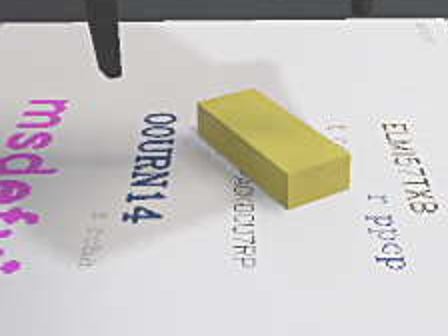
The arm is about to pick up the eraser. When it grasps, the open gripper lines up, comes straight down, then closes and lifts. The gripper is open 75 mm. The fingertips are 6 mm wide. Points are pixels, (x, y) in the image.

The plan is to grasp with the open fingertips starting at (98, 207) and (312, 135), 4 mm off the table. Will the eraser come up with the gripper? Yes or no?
Yes
